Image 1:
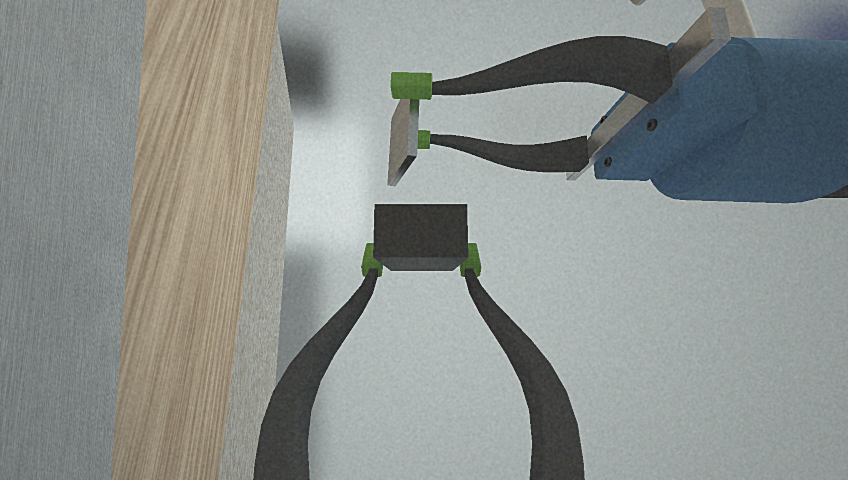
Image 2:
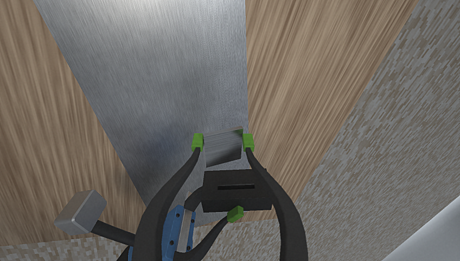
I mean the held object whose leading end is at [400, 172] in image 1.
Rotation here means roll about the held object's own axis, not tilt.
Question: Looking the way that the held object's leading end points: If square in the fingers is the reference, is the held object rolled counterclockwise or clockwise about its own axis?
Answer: Counterclockwise
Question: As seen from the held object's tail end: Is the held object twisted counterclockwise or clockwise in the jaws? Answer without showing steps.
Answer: Counterclockwise
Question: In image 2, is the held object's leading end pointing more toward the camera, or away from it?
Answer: Away
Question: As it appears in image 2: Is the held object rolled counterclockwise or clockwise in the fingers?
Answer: Counterclockwise
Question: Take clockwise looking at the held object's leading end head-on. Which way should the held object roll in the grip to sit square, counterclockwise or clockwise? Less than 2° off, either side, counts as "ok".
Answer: Counterclockwise
